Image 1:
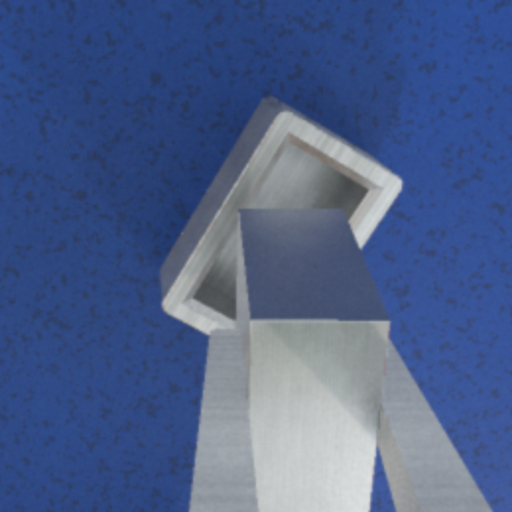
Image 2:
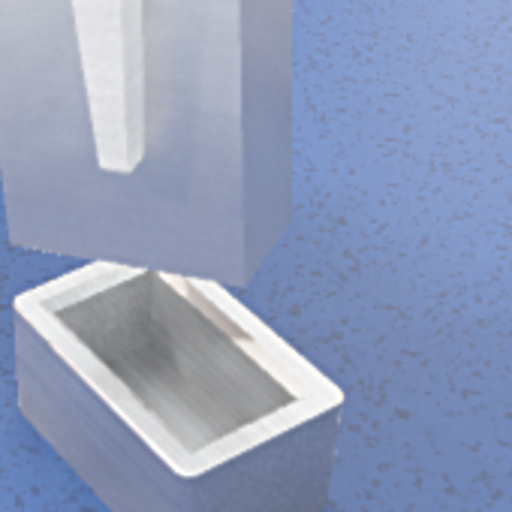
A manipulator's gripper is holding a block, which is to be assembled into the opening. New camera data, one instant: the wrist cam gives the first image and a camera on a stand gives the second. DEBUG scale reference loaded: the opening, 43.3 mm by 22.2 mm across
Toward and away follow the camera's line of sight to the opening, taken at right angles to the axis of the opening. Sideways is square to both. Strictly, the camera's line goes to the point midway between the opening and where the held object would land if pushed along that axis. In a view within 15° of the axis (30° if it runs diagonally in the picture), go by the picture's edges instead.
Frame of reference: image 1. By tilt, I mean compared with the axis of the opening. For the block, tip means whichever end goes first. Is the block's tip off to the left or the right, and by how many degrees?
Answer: The right, 6°
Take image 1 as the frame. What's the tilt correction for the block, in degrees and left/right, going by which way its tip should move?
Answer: 6° left
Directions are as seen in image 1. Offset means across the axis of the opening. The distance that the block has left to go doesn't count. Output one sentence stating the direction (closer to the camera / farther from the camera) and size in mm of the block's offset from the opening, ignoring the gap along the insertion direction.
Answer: The block is 4 mm farther from the camera.
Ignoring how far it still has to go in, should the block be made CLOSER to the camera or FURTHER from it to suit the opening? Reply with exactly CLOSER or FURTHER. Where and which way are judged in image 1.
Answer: CLOSER
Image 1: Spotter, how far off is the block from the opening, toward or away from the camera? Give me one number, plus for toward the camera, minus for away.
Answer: -4 mm
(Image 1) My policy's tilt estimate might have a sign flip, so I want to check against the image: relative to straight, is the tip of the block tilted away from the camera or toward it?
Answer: The tip is tilted toward the camera.
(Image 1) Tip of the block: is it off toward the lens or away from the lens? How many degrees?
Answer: Toward the lens, 4°
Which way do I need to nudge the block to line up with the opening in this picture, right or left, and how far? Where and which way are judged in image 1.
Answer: Right, 4 mm
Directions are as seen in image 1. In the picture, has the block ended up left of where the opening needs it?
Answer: Yes
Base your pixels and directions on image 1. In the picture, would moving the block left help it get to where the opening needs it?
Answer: No
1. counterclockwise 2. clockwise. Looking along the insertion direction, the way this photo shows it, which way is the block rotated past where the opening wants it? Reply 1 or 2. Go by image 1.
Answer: 1
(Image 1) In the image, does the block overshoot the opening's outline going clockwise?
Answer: No.
